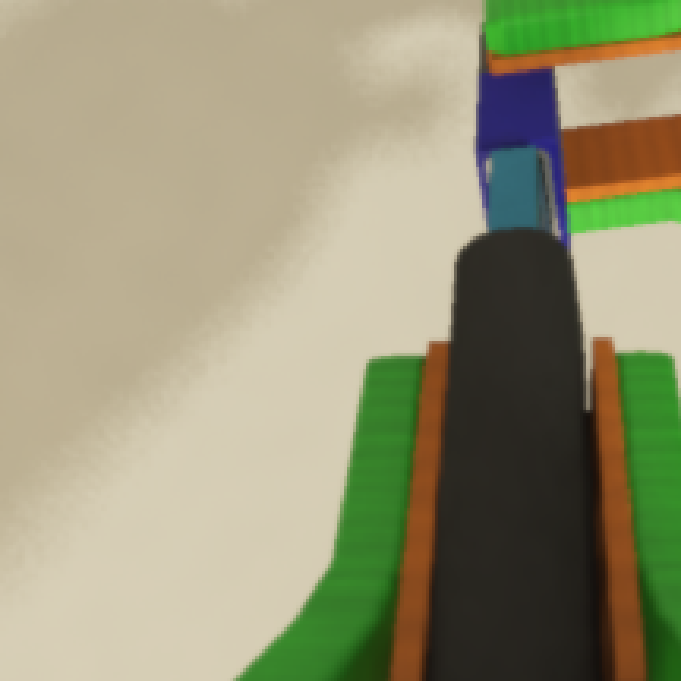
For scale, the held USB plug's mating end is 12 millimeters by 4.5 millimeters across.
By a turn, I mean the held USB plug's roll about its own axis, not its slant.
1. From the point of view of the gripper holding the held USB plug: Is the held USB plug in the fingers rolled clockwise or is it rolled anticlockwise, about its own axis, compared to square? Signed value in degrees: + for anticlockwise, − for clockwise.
8
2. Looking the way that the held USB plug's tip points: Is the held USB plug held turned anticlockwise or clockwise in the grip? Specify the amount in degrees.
8 degrees anticlockwise
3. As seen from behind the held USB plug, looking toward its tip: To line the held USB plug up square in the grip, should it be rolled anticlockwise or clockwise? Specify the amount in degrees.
8 degrees clockwise
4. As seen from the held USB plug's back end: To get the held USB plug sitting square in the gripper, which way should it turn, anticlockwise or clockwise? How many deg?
8 degrees clockwise
